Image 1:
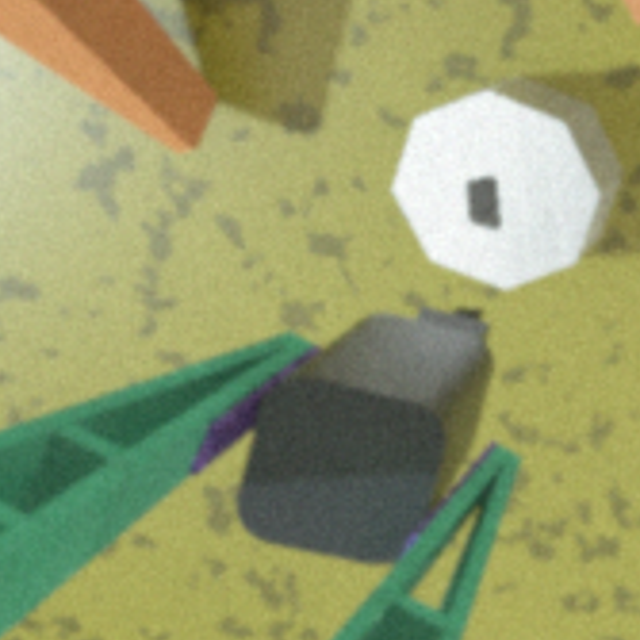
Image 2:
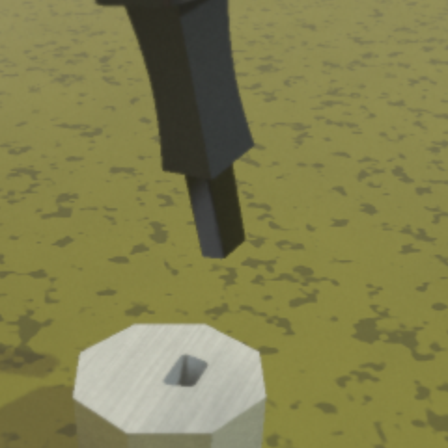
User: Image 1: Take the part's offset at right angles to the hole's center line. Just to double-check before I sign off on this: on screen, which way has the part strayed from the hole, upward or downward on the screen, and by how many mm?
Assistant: Downward, 16.0 mm
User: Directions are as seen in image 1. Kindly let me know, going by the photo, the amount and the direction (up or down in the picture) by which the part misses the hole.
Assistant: Down, 16.0 mm
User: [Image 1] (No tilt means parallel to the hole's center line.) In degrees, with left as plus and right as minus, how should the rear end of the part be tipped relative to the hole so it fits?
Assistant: +10.2°
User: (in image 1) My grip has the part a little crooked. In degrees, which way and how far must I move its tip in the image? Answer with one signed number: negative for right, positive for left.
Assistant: -10.2°
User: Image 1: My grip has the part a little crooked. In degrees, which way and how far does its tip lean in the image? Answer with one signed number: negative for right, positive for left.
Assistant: 10.2°
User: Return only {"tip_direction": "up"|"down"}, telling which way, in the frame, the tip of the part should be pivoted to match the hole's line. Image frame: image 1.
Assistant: {"tip_direction": "up"}
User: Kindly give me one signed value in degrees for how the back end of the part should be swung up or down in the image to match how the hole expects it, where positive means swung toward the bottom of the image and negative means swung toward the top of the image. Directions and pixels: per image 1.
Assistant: +7.3°
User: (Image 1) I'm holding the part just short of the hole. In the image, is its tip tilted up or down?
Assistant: Down
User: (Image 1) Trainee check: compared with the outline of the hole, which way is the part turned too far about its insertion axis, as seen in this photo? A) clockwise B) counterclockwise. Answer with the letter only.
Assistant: A
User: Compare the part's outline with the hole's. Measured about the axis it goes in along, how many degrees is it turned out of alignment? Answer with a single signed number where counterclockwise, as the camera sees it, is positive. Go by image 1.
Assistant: -17.7 degrees
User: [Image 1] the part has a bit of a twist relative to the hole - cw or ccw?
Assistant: cw
